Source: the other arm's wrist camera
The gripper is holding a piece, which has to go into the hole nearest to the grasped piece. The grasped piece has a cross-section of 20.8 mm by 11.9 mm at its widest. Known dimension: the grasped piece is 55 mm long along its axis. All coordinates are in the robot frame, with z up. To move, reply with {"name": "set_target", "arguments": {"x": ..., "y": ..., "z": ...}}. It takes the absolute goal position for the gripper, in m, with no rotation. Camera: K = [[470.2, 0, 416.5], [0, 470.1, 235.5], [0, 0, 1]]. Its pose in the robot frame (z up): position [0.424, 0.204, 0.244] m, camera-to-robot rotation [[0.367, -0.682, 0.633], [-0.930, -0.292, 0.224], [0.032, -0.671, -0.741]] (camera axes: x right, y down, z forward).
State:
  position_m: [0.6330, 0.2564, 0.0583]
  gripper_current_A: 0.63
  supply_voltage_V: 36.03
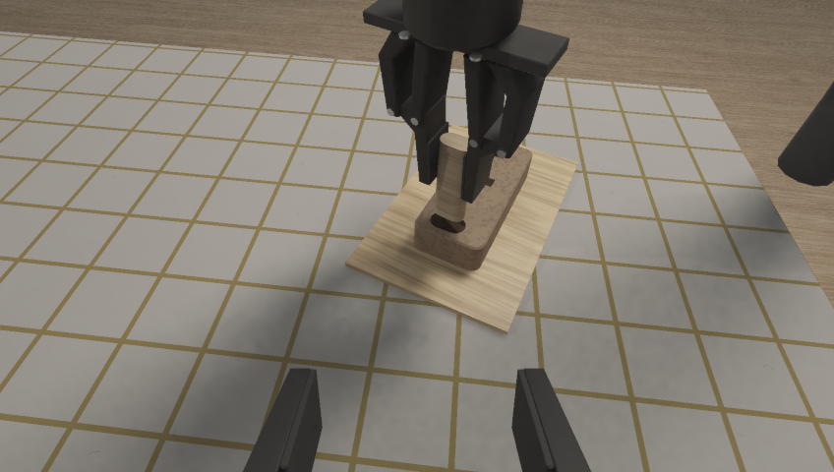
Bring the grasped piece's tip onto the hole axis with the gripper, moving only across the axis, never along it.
{"name": "set_target", "arguments": {"x": 0.6302, "y": 0.2559, "z": 0.0583}}

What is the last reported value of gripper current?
0.63 A
